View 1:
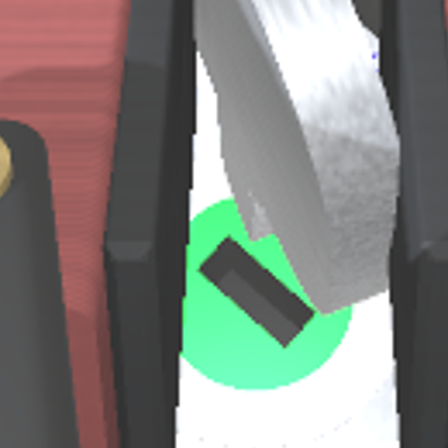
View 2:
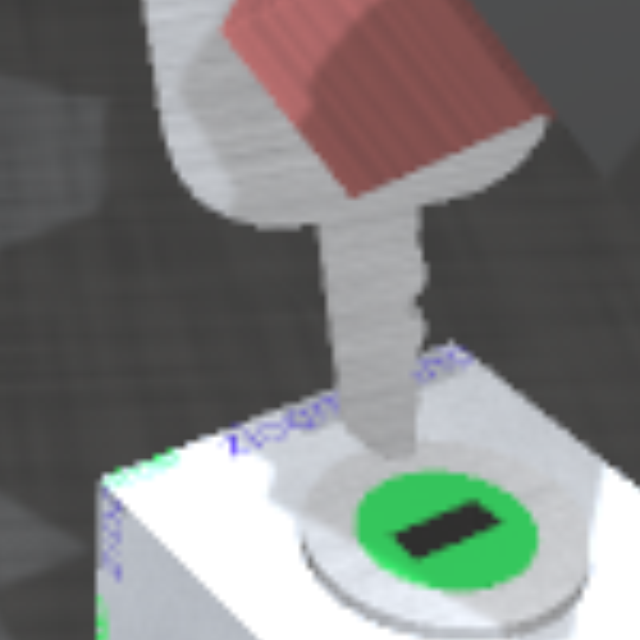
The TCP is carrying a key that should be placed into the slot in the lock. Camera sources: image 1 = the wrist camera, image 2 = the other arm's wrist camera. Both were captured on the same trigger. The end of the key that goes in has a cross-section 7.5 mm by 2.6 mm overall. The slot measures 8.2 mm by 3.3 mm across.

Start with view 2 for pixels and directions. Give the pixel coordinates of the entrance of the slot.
(446, 529)

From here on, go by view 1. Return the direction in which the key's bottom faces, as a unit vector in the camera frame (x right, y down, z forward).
[0.00, 0.36, 0.93]

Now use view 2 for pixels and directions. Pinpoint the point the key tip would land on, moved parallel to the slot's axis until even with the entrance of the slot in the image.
(392, 516)

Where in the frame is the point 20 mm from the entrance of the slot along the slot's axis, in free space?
(463, 300)

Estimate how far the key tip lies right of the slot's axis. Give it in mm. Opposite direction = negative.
-3.9

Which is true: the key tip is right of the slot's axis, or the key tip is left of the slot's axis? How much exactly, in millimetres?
3.9 mm left

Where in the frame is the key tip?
(397, 447)

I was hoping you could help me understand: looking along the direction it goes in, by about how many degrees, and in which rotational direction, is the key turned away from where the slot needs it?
27° clockwise

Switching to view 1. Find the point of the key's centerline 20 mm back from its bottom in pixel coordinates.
(258, 116)

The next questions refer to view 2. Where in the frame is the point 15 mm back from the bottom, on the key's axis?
(377, 272)

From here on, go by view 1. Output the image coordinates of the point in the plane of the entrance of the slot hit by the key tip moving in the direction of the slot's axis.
(262, 233)

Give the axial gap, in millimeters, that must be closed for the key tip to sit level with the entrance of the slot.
6.2 mm

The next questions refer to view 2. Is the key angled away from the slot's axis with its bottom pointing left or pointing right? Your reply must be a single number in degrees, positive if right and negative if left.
+9

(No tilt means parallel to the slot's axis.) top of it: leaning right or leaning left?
left

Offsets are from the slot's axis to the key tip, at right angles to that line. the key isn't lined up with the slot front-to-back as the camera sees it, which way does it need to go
forward, toward the camera

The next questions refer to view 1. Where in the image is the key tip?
(262, 220)

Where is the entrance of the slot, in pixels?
(256, 291)

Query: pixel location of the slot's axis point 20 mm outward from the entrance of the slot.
(257, 256)

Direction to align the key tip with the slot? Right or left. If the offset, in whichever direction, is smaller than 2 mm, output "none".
none
